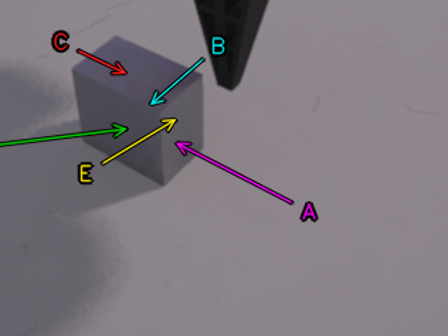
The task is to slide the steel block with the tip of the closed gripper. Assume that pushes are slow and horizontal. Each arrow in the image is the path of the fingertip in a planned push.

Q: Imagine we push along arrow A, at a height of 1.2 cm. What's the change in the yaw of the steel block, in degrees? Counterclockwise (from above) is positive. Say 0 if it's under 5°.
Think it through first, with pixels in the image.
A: The push goes from [291, 202] to [177, 143].
In the image, it goes mostly left.
The center of mass is at [139, 109]. Projected to the push's height, it's at [140, 124].
The push's line passes through the center of mass.
Pushing left, through the center of mass, slides it with almost no turn.
Answer: 0
